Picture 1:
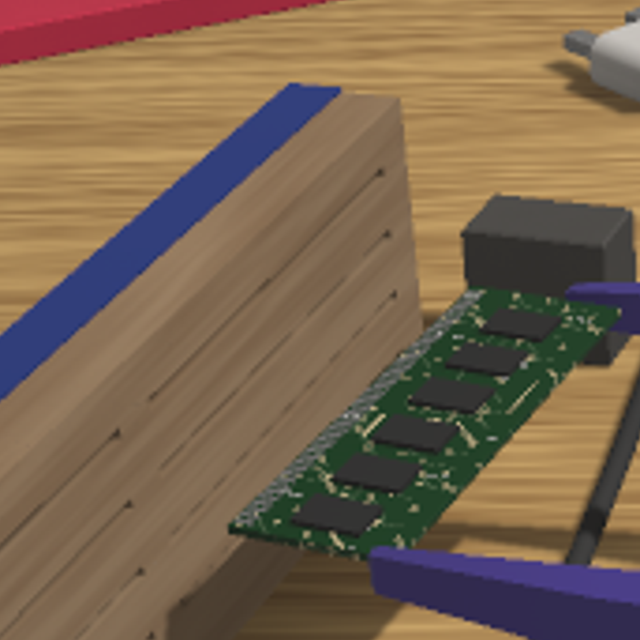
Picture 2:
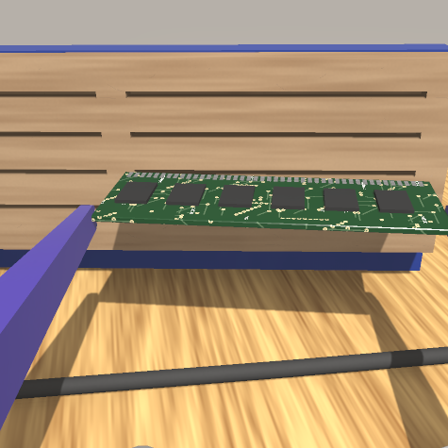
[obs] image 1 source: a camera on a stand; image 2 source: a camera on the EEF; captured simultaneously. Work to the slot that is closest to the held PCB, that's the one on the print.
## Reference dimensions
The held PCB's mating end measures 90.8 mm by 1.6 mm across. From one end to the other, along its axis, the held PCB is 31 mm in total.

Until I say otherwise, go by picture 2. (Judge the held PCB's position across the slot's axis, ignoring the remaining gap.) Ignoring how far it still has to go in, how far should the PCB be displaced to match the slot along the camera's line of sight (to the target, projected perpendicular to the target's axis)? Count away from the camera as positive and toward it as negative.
+3.6 mm
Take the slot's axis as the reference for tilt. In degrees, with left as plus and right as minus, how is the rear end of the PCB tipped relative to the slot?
+3°
